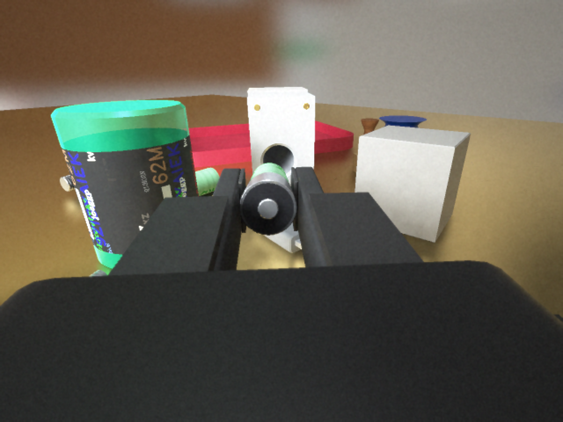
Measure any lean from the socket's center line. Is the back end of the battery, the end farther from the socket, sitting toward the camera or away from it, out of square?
Toward the camera

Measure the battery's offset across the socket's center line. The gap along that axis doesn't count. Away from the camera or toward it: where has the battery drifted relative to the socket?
Toward it

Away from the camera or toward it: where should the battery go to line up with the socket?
Away from it

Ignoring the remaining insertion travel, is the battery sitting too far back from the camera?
No.

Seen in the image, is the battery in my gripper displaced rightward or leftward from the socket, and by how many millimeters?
Leftward, 6.9 mm
